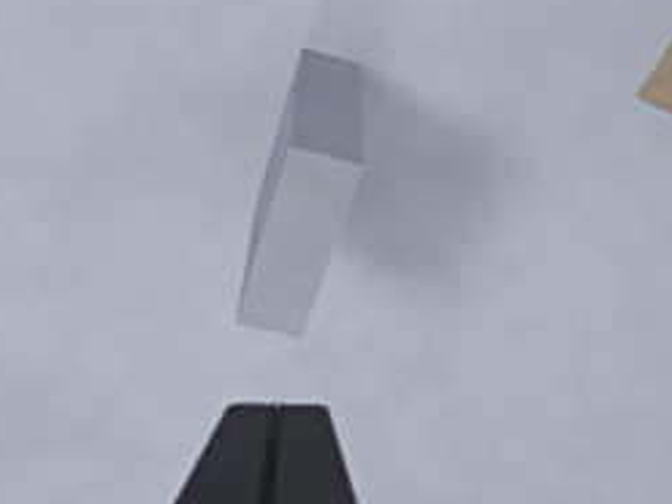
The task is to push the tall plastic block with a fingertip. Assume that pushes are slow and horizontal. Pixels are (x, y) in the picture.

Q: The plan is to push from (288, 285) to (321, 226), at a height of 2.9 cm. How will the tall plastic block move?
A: It slides, and turns counterclockwise by about 15° (seen from above).
